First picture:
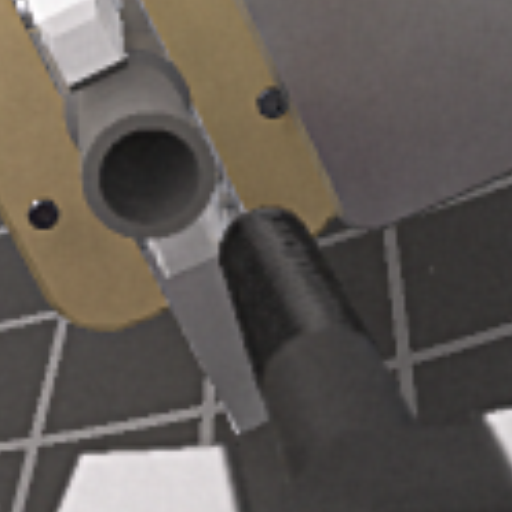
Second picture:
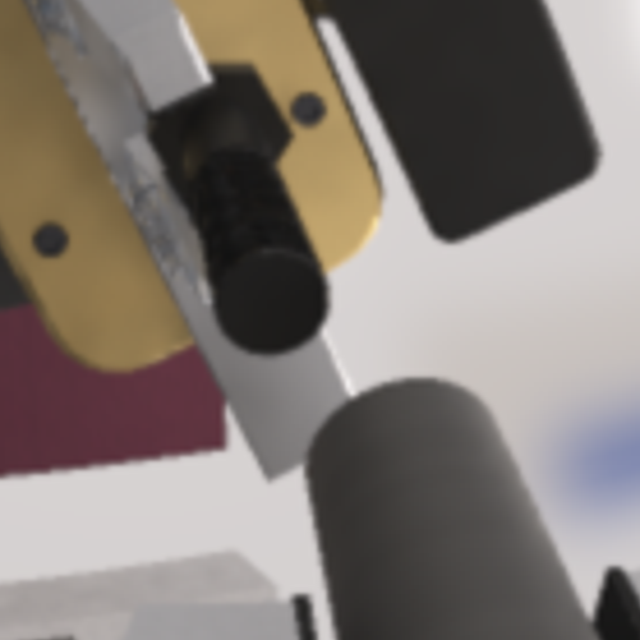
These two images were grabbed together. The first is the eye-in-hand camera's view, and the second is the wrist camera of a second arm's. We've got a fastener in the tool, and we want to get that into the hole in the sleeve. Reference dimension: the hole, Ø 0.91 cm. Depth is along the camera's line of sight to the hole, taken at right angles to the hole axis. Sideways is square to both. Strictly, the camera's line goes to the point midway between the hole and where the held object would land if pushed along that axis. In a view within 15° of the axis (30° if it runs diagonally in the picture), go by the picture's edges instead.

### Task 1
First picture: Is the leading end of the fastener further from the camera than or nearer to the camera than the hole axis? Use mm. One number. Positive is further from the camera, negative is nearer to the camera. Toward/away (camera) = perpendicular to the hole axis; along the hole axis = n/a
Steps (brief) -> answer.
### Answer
The first picture: leading end at (264, 248), hole at (149, 177)
The second picture: leading end at (273, 305), hole at (404, 462)
Let g be the gap along the axis, d the offset away from the first picture's camera, and s the offset to the right in the first picture
s ≈ 6.4 mm
In the first picture it looks 8.6 mm out along the axis: 0.28 g + 0.95 d - 0.12 s = 8.6
In the second picture it looks 12.3 mm out along the axis: 0.61 g + 0.25 d + 0.75 s = 12.3
Solving: g = 9.4 mm, d = 7.1 mm
Answer: 7.1
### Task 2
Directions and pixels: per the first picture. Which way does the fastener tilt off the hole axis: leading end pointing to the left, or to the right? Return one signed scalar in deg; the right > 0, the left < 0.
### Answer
2
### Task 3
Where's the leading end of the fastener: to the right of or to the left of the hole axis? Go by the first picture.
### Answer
right
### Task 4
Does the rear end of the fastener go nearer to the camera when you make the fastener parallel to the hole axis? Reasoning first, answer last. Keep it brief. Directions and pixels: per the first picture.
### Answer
If it were straight, the fastener would be seen about 23° from end-on
It's seen about 25° from end-on
Its rear end leans 25 - 23 = 2° further from the camera, so its leading end points nearer to the camera
Answer: yes
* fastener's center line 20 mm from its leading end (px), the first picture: (315, 365)
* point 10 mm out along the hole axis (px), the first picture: (159, 210)
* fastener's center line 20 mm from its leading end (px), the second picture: (240, 200)
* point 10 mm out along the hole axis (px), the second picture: (376, 377)
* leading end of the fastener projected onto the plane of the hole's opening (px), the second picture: (288, 380)
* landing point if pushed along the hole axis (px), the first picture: (244, 215)
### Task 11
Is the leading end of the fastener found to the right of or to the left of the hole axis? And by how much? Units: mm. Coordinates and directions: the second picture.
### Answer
5.2 mm left
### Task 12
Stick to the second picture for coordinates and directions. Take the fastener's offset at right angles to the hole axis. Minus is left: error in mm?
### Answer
-5.2 mm
